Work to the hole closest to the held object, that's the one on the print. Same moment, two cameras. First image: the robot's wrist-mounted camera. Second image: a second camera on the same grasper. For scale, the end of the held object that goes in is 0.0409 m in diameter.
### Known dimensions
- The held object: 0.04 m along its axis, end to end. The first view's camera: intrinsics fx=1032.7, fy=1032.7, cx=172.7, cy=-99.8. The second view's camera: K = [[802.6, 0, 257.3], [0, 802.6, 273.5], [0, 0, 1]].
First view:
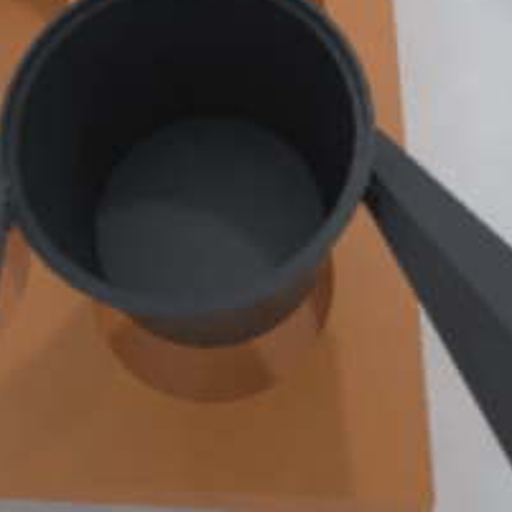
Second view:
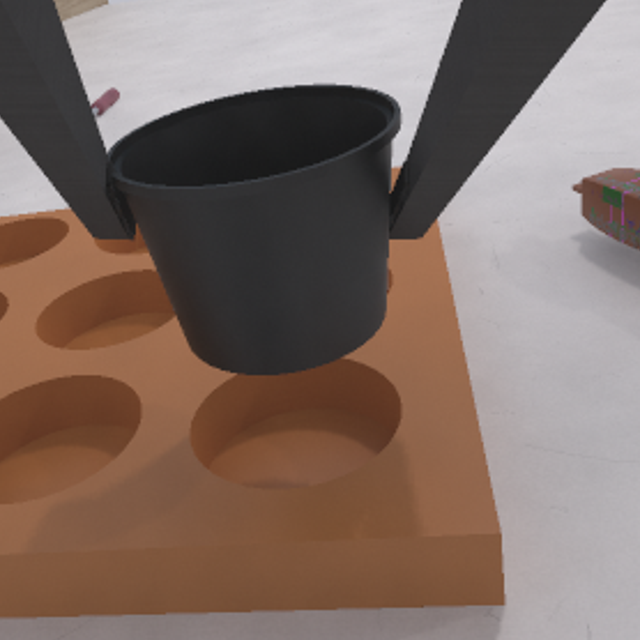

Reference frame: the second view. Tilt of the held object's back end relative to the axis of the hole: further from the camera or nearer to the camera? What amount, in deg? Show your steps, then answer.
If it were straight, the held object would be seen about 61° from end-on
It's seen about 60° from end-on
Its back end leans 61 - 60 = 1° nearer to the camera, so its bottom points further from the camera
So: 1 deg nearer

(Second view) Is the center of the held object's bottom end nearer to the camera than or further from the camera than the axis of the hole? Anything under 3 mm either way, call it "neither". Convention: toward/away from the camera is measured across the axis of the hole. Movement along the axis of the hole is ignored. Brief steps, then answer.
The second view: bottom at [285, 316], hole at [294, 414]
The first view: bottom at [209, 223], hole at [211, 271]
Let g be the gap along the axis, d the offset away from the second view's camera, and s the offset to the right in the second view
s ≈ 2.0 mm
In the second view it looks 19.7 mm out along the axis: 0.81 g + 0.59 d = 19.7
In the first view it looks 7.6 mm out along the axis: 0.34 g + 0.93 d - 0.12 s = 7.6
Solving: g = 24.8 mm, d = -0.6 mm
So: neither

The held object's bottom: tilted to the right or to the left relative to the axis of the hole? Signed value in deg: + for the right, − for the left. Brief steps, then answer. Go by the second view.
Bottom at [285, 316]
30 mm back along its center line: [259, 179]
If it were straight, that would be at [259, 178]
The difference has a component of 0.1 px to the left
At about 5.37 px/mm, that's 0.1 / 5.37 = 0.0 mm
Its back end leans asin(0.0 / 30) = 0° that way
So: 0
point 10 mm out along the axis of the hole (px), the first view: [206, 252]
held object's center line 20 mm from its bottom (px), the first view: [196, 175]
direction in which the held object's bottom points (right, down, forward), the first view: [0.13, 0.62, 0.78]
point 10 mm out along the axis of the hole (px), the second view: [286, 376]
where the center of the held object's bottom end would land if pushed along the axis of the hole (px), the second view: [303, 415]
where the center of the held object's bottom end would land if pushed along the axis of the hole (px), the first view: [222, 274]
